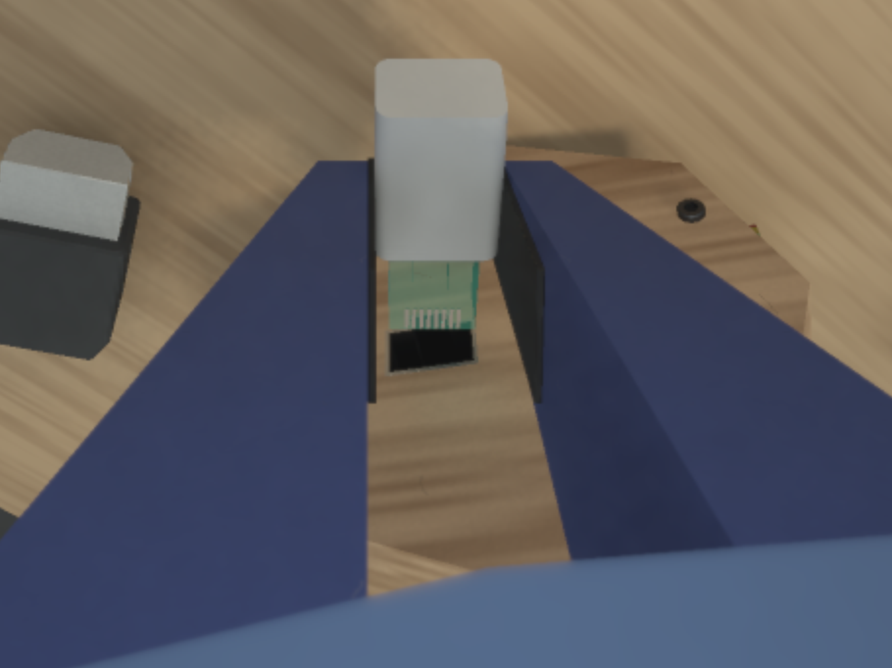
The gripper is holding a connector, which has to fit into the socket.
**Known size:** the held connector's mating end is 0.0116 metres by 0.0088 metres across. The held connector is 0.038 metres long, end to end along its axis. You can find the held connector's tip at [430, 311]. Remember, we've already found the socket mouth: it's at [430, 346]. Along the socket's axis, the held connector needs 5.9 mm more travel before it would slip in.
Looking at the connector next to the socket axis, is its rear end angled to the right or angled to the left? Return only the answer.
Right
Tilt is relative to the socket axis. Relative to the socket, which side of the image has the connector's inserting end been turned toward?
Left
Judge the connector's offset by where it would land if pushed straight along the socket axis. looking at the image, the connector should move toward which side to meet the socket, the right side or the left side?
the left side
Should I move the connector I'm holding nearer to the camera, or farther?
I should move it nearer.
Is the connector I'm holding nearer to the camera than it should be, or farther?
It's farther than it should be.
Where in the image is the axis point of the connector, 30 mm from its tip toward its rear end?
[437, 140]
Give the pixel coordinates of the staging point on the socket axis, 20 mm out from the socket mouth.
[400, 244]
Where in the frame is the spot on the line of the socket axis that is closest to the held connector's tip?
[422, 317]
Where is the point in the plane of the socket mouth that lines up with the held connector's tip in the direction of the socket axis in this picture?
[439, 340]
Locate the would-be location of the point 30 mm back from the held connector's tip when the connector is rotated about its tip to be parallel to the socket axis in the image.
[383, 146]
